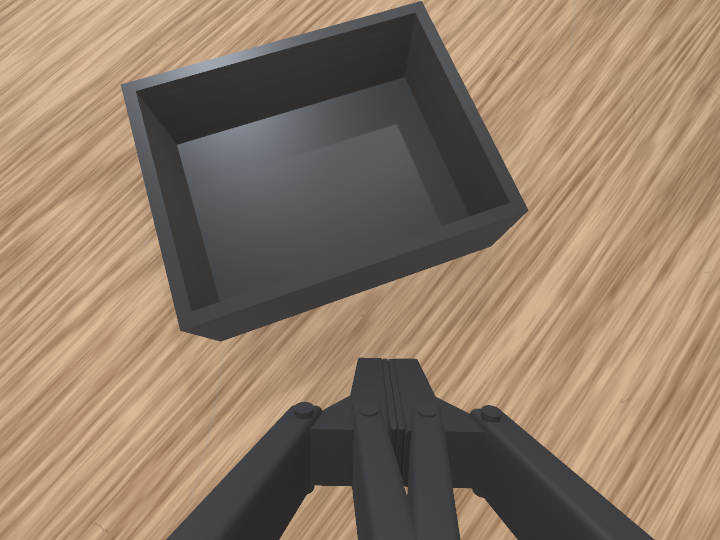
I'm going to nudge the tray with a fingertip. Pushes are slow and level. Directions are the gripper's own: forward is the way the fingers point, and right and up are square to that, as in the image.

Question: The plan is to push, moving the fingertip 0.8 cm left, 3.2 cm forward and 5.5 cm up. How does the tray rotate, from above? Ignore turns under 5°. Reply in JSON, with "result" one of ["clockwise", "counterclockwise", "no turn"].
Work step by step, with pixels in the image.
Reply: The push goes from (386, 380) to (364, 194).
In the image, it goes mostly up.
The center of mass is at (321, 178).
The push's line passes right of the center of mass.
Pushing up, right of the center of mass, turns it counterclockwise.
Answer: {"result": "counterclockwise"}
